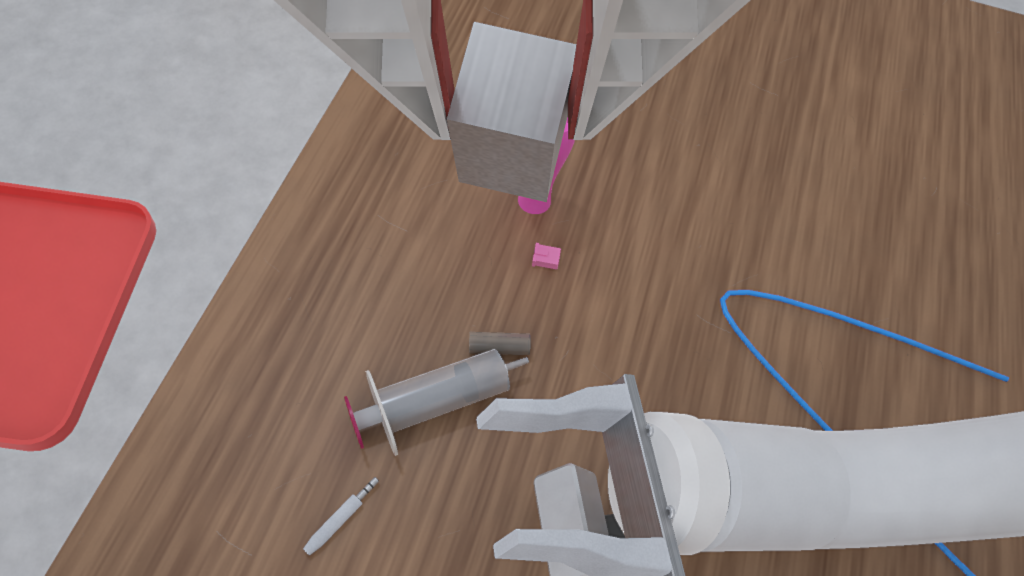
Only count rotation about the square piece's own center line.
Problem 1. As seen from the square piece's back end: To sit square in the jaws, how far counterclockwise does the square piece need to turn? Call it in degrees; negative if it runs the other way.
14
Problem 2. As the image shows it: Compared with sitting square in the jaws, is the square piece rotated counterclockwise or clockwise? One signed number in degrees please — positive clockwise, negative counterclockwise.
14
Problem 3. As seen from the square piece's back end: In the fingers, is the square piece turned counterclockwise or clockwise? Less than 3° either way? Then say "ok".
Clockwise
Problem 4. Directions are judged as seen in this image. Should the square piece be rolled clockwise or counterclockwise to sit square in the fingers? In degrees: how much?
Counterclockwise, 14°
